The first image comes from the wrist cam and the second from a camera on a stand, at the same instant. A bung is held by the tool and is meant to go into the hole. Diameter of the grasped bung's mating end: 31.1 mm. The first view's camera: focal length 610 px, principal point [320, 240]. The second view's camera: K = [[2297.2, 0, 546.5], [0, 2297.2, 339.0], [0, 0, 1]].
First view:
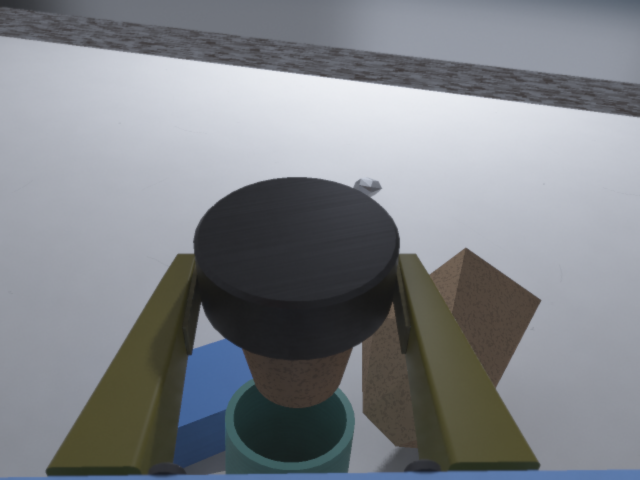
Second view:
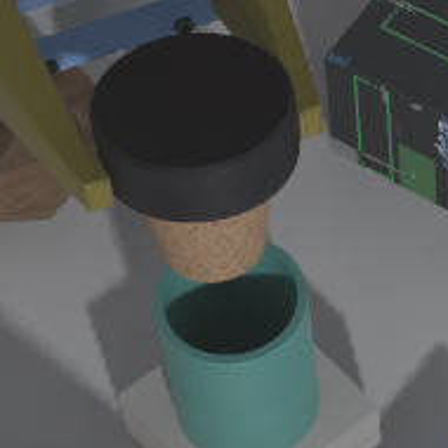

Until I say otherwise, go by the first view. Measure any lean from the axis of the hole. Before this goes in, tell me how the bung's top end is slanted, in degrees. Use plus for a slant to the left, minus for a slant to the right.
+3°
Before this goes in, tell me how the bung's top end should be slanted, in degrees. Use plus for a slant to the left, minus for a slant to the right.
-3°
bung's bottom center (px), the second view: [213, 244]
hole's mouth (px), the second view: [230, 298]
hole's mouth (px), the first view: [290, 415]
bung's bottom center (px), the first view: [297, 369]
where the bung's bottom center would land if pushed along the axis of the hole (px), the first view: [294, 422]
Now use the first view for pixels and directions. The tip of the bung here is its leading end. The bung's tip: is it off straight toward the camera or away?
Away, by 8°.
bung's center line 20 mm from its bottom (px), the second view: [204, 182]
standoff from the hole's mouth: 19.7 mm
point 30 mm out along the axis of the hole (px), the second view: [217, 225]
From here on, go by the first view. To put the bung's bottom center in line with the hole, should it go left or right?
left
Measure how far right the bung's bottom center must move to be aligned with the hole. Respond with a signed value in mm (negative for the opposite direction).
-1.1
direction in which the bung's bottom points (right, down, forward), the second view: [-0.01, 0.65, 0.76]
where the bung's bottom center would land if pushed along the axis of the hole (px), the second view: [222, 291]
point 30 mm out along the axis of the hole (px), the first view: [295, 332]
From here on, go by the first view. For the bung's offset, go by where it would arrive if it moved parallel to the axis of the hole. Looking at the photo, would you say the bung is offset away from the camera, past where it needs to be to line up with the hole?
No
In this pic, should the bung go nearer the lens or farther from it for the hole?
Farther
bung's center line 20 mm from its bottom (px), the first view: [297, 315]
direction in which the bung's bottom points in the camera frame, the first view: [-0.02, 0.77, 0.63]
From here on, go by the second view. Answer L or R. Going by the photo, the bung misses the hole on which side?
L
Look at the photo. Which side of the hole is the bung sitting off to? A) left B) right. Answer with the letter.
A
